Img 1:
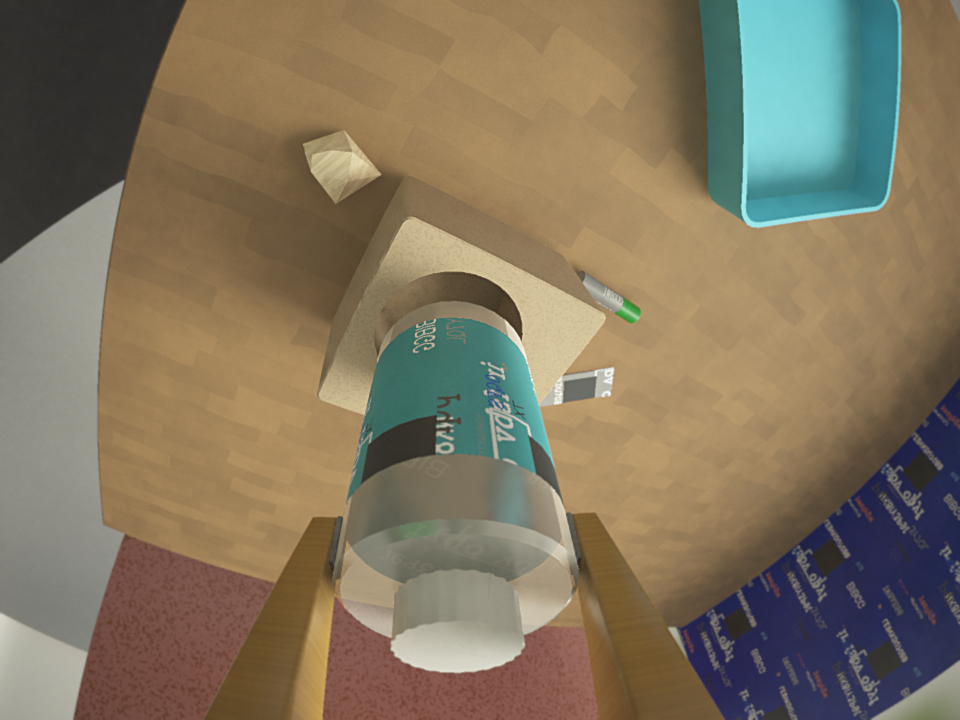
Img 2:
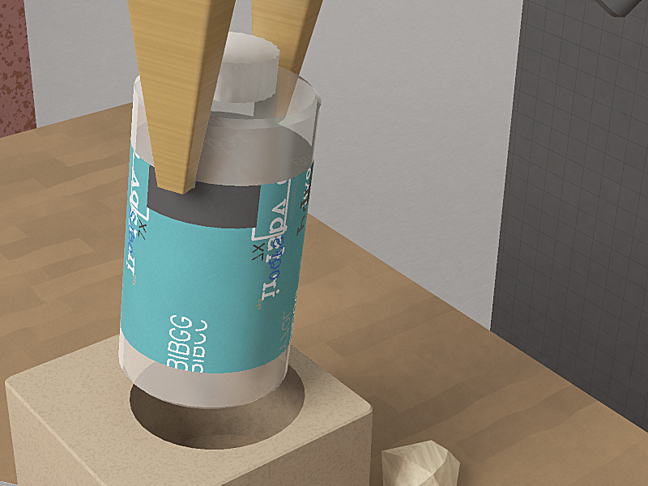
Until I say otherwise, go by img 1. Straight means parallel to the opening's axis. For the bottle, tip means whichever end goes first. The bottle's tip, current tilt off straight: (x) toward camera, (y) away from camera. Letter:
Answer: y

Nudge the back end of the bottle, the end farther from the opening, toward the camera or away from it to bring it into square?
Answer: Away from it

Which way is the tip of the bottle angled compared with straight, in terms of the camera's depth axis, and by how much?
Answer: Away from the camera, 5°

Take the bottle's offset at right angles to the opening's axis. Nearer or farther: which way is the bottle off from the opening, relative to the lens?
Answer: Farther

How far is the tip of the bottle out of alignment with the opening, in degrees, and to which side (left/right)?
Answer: 4 degrees, right

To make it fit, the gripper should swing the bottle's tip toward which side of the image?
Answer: Left

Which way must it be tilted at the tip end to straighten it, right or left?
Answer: left
